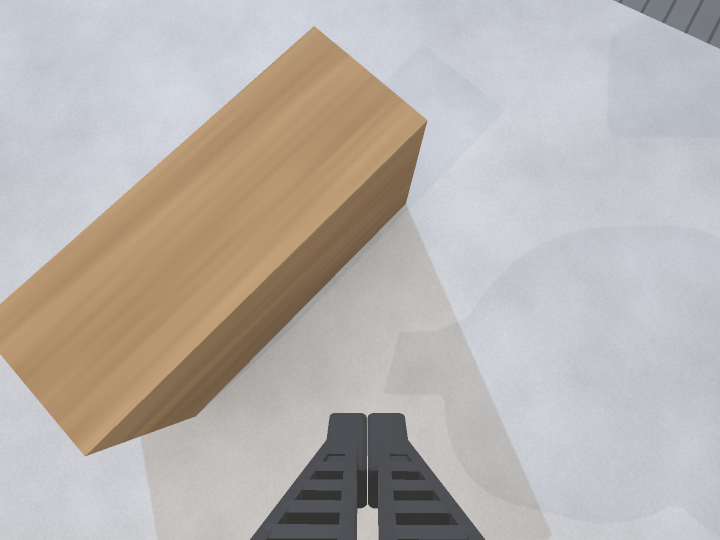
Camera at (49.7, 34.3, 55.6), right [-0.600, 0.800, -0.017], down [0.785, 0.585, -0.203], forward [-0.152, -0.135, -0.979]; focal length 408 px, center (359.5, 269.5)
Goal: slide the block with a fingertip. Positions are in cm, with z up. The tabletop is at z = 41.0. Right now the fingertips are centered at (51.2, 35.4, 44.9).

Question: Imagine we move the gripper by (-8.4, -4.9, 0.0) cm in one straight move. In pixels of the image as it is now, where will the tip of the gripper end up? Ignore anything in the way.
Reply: (404, 84)

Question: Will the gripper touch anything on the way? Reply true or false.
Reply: true

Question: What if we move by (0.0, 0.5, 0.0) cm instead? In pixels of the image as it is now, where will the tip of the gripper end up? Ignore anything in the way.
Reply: (382, 442)

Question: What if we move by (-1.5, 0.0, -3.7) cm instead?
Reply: (392, 375)

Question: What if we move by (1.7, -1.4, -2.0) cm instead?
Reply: (294, 434)

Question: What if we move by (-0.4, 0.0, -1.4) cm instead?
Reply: (375, 410)

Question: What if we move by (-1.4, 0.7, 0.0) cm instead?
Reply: (421, 401)
